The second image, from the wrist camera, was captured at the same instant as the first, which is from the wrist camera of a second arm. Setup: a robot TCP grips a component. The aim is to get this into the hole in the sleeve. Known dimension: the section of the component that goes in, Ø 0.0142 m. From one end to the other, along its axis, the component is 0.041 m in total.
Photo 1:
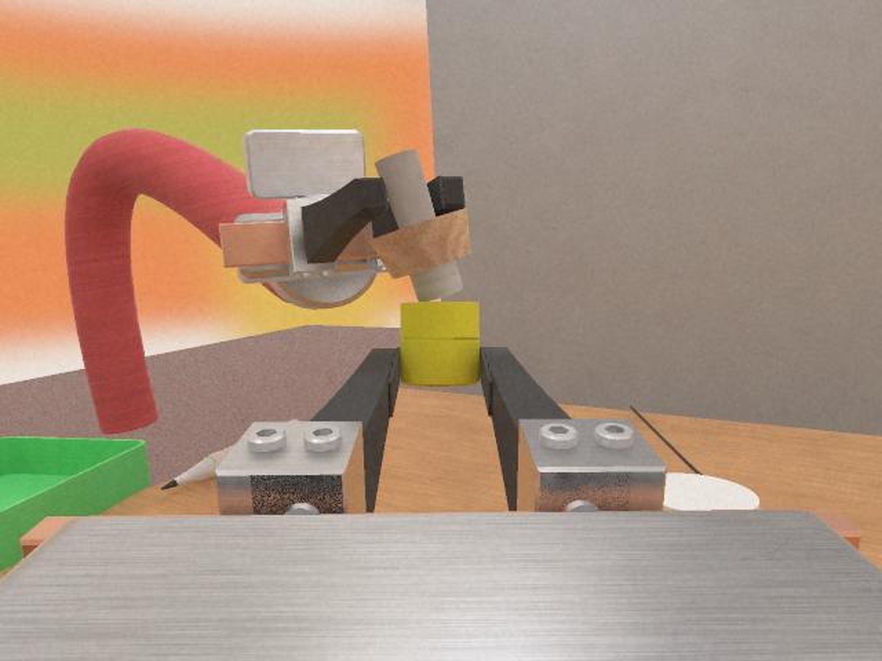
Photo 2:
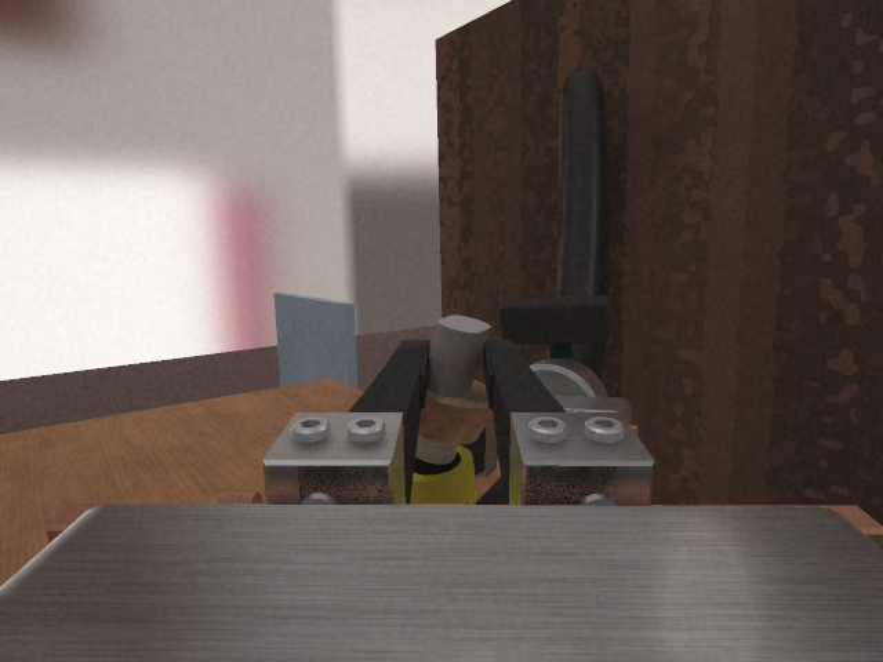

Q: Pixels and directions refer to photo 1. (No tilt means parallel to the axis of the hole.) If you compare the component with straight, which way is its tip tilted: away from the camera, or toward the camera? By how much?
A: Away from the camera, 10 degrees
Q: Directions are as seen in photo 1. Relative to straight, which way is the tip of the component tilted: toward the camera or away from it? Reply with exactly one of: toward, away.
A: away
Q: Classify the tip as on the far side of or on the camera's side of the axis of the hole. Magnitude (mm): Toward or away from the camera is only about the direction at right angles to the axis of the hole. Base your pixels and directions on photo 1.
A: Camera's side, 0.4 mm
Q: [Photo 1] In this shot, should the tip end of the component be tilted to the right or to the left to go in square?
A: It should be tilted to the left.
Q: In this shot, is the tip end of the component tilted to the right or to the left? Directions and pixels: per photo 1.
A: It's tilted to the right.
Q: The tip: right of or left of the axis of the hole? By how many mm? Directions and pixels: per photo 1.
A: Right, 0.5 mm
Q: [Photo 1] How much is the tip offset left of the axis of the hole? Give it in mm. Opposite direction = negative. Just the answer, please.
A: -0.5
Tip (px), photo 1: [441, 295]
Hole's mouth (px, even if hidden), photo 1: [439, 303]
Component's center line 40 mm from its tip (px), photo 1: [397, 164]
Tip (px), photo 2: [431, 453]
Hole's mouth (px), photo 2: [433, 461]
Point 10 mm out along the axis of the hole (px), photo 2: [430, 431]
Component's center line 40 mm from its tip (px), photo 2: [463, 328]
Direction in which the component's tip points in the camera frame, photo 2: [-0.23, 0.95, 0.23]
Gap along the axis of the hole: 2.4 mm
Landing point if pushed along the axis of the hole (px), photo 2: [432, 460]
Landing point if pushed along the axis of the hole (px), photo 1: [441, 303]
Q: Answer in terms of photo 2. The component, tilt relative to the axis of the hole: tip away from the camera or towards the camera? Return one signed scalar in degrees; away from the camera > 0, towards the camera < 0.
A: 0
